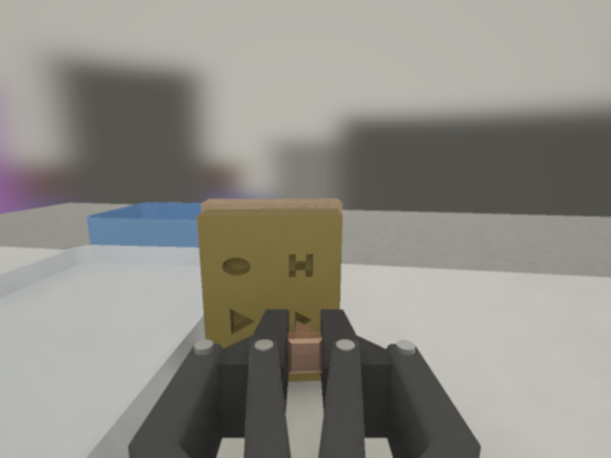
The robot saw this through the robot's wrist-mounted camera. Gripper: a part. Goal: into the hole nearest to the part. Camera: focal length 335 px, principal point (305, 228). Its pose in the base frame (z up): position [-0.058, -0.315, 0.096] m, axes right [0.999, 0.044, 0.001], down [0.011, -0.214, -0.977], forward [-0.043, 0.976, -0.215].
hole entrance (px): (300, 320)
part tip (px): (301, 329)
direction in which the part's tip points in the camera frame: [-0.05, 0.01, 1.00]
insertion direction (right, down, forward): [-0.05, -0.21, 0.98]
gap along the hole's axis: 7.3 mm
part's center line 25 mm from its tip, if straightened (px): (305, 372)
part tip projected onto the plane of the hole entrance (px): (301, 320)
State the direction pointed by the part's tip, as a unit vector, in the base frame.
[-0.09, 0.97, -0.22]
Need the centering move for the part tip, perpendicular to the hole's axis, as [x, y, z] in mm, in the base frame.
[-0.1, 0.0, 0.0]
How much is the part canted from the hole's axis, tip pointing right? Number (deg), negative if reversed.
-1
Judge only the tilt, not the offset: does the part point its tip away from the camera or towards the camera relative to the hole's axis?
away
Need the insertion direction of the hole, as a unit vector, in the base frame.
[-0.09, 1.00, 0.00]
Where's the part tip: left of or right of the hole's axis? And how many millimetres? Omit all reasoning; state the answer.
right, 0.1 mm
